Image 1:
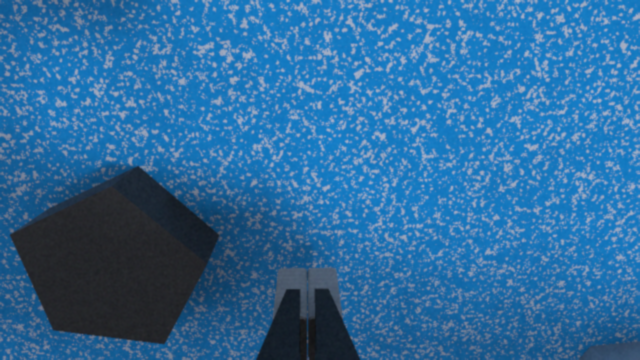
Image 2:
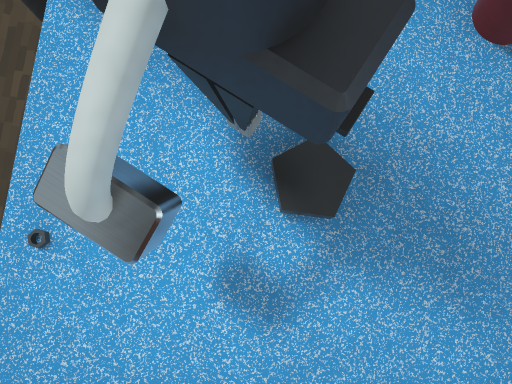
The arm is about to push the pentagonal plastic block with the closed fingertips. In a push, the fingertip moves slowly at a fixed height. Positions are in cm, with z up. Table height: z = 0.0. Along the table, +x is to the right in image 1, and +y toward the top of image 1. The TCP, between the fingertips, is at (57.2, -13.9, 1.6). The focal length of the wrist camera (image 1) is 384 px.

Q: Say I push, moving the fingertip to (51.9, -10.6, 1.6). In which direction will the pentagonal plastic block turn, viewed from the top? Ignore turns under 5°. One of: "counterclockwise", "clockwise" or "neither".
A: counterclockwise
